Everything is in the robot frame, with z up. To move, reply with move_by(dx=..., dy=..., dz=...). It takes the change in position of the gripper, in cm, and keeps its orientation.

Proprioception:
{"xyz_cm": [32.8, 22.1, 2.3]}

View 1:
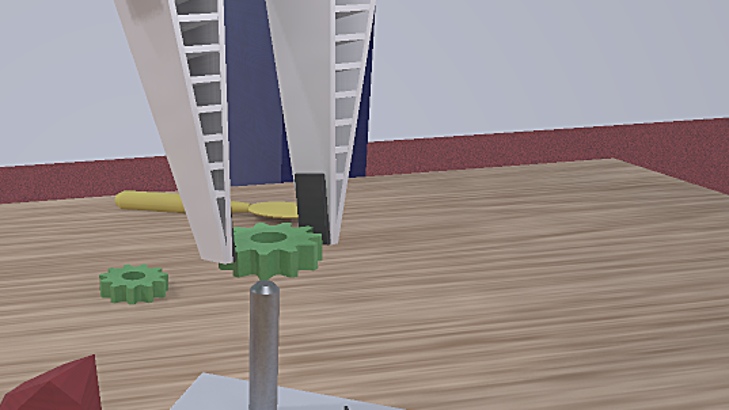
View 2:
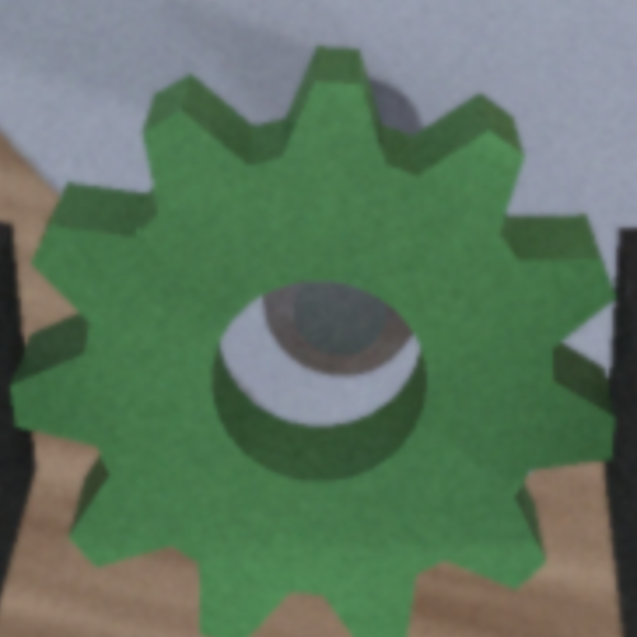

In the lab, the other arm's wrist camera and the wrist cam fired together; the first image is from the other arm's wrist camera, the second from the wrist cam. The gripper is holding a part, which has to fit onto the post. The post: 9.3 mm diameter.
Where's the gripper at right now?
[32.8, 22.1, 2.3]
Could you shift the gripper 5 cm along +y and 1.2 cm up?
move_by(dx=0.0, dy=5.0, dz=1.2)
